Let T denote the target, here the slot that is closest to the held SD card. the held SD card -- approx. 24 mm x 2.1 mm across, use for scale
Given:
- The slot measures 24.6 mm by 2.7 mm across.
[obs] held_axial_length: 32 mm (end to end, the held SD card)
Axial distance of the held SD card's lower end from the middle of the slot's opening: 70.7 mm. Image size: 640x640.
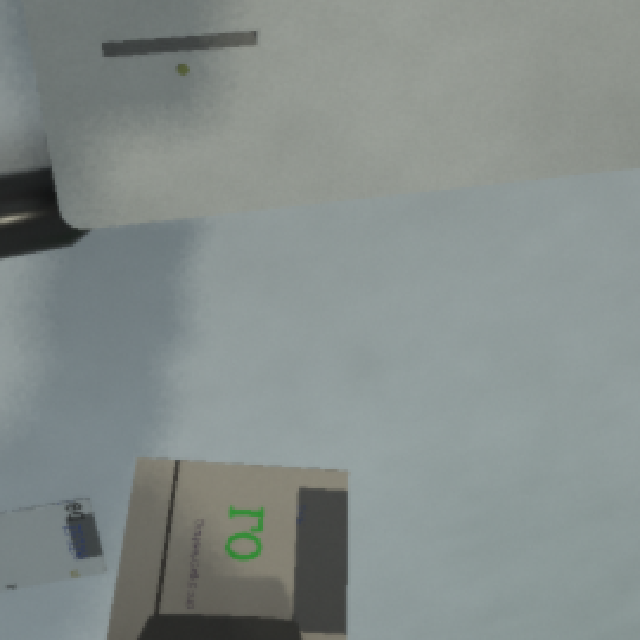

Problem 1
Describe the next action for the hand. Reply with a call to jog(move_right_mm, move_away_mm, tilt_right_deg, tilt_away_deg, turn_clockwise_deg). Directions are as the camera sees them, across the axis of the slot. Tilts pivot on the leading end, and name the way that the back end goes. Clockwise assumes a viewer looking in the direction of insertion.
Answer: jog(3.1, -10.2, 15, -4, 0)
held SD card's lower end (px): (243, 467)
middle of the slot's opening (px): (181, 45)
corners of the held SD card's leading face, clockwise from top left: (137, 456), (349, 469), (347, 478), (138, 464)
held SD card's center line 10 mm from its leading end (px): (235, 553)
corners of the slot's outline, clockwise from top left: (101, 43), (258, 31), (257, 46), (103, 58)
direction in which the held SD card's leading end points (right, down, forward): [0.04, -0.76, 0.65]
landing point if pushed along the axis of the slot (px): (172, 99)
